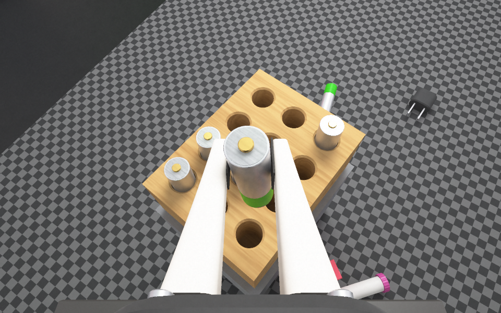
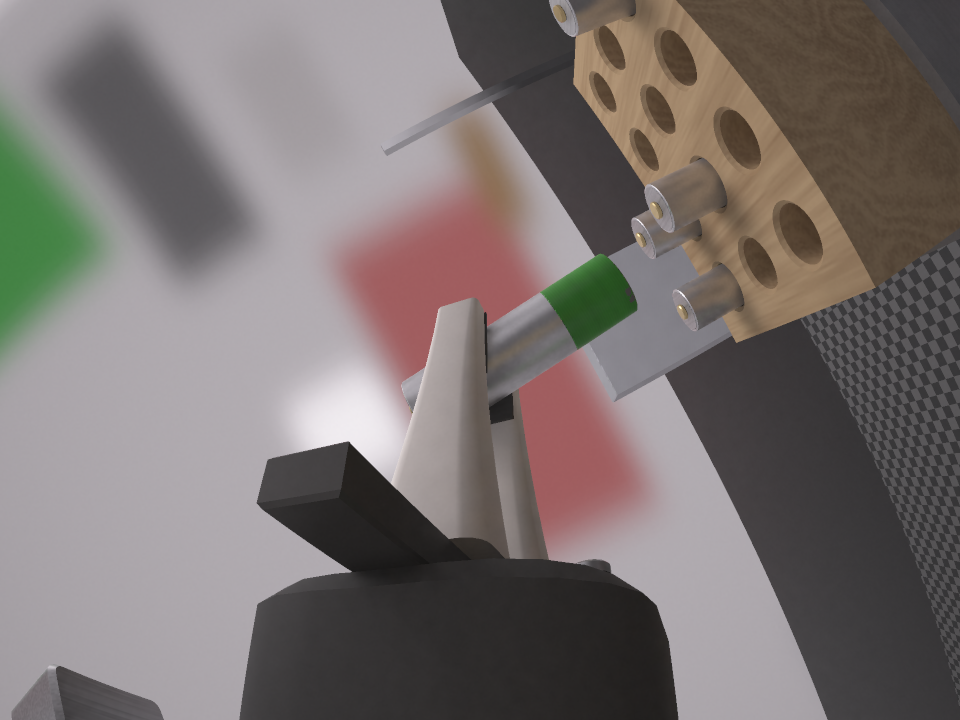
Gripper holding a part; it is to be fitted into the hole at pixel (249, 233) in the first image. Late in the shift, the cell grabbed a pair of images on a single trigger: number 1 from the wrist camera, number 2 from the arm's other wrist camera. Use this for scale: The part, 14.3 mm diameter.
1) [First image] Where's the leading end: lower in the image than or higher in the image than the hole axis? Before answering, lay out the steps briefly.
Leading end at [257, 192], hole at [249, 233]
Gap along the axis ≈ 41.8 mm
Pushed straight in, it lands at [257, 217]
Its miss has a component of 16.3 px up in the image
Scale that way ≈ 1.78 px/mm
Offset = 16.3 / 1.78 = 9.2 mm
So: Higher

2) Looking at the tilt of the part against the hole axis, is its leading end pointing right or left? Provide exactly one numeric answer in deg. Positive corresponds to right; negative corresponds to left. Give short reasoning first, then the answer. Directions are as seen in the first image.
Leading end at [257, 192]
50 mm back along its center line: [246, 145]
If it were straight, that would be at [257, 137]
The difference has a component of 11.2 px left
At about 3.26 px/mm, that's 11.2 / 3.26 = 3.4 mm
Its tail end leans asin(3.4 / 50) = 4° that way, so its leading end points right
So: 4

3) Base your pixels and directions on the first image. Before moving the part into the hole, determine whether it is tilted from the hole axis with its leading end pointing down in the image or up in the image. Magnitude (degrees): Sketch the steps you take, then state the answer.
Leading end at [257, 192]
50 mm back along its center line: [246, 145]
If it were straight, that would be at [257, 137]
The difference has a component of 8.2 px down in the image
At about 2.86 px/mm, that's 8.2 / 2.86 = 2.9 mm
Its tail end leans asin(2.9 / 50) = 3° that way, so its leading end points up in the image
So: Up, 3°

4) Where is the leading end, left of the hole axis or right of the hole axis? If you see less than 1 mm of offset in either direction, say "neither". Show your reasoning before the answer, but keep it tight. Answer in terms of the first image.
Leading end at [257, 192], hole at [249, 233]
Gap along the axis ≈ 41.8 mm
Pushed straight in, it lands at [257, 217]
Its miss has a component of 8.1 px right
Scale that way ≈ 1.8 px/mm
Offset = 8.1 / 1.8 = 4.5 mm
So: Right
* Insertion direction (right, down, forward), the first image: [0.02, 0.44, 0.90]
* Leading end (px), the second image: [619, 281]
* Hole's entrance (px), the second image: [797, 236]
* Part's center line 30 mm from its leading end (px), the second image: [499, 359]
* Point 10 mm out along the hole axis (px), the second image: [764, 254]
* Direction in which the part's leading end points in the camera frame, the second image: [0.84, -0.54, -0.07]
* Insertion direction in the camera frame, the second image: [0.88, -0.47, -0.06]
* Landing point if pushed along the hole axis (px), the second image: [770, 201]
